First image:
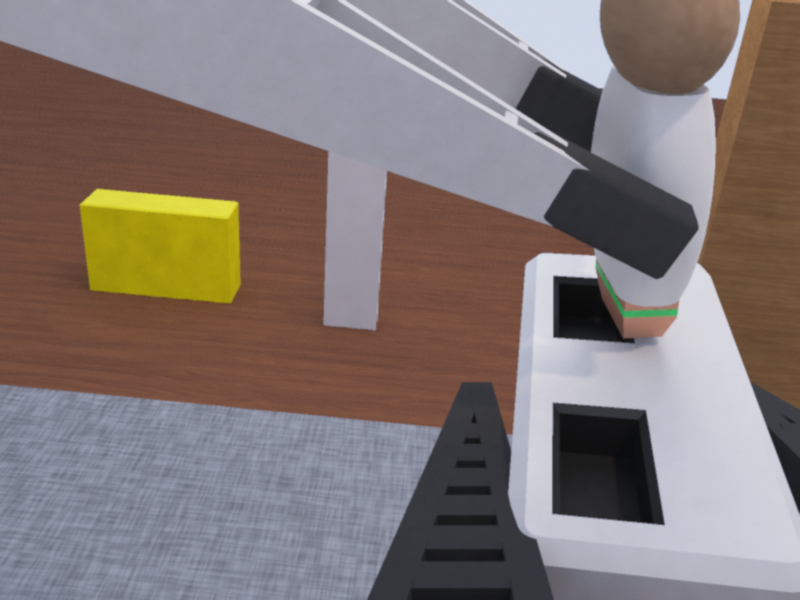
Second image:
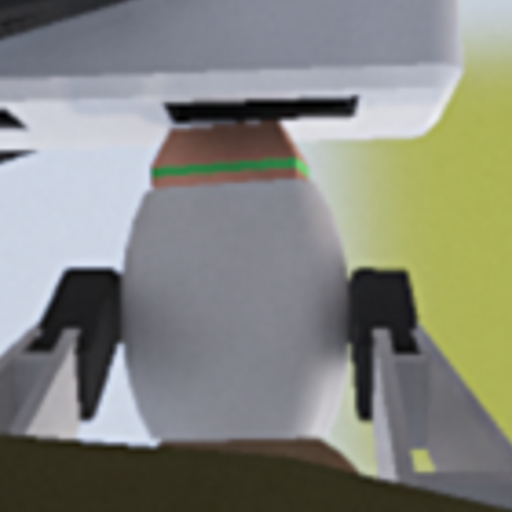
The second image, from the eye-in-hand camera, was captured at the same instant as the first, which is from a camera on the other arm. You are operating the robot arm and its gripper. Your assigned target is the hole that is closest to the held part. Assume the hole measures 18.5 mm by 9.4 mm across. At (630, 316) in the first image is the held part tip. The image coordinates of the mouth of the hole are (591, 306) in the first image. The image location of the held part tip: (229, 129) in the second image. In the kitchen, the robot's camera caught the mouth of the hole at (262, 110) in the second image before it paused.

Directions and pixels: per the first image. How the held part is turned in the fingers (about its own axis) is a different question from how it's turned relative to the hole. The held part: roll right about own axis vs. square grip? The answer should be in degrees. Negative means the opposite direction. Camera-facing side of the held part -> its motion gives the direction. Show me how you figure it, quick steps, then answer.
Across its tip, its midline runs from (612, 317) to (649, 316)
Square in the fingers, that would run from (611, 315) to (649, 317)
So it's rolled about 11° right
So: 11
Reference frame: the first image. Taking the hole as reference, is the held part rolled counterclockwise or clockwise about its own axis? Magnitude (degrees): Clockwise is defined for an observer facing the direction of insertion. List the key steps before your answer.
Across its tip, its midline runs from (612, 317) to (649, 316)
Matched to the hole, that would run from (611, 315) to (649, 317)
So it's rolled about 11° counterclockwise
So: 11° counterclockwise
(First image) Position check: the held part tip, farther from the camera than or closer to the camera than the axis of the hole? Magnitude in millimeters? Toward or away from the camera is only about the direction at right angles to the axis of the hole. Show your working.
The first image: tip at (630, 316), hole at (591, 306)
The second image: tip at (229, 129), hole at (262, 110)
Let g be the gap along the axis, d the offset away from the first image's camera, and s the offset to the right in the first image
s ≈ 5.8 mm
In the first image it looks -0.8 mm out along the axis: 0.89 g + 0.46 d - 0.01 s = -0.8
In the second image it looks -3.8 mm across the axis (right is positive): 1.0 d - 0.08 s = -3.8
Solving: g = 0.9 mm, d = -3.3 mm
So: 3.3 mm closer
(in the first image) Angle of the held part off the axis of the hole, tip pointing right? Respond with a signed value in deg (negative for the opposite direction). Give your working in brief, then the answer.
Tip at (630, 316)
30 mm back along its center line: (654, 110)
If it were straight, that would be at (658, 110)
The difference has a component of 3.9 px left
At about 8.14 px/mm, that's 3.9 / 8.14 = 0.5 mm
Its rear end leans asin(0.5 / 30) = 1° that way, so its tip points right
So: 1
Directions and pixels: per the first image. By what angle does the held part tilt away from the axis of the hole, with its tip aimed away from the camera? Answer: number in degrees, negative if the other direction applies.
0
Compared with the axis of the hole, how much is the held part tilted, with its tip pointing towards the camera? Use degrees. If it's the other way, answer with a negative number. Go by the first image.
0
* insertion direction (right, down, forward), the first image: [0.01, 0.89, 0.47]
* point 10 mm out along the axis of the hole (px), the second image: (265, 203)
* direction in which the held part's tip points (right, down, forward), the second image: [-0.03, -1.00, 0.07]
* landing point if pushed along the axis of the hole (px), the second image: (229, 121)
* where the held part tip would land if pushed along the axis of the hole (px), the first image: (630, 321)
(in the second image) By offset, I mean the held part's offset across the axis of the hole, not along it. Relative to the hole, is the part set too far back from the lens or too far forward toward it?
Too far back from the lens, 5.6 mm.
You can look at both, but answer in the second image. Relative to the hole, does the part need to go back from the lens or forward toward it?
Forward toward the lens, 5.6 mm.
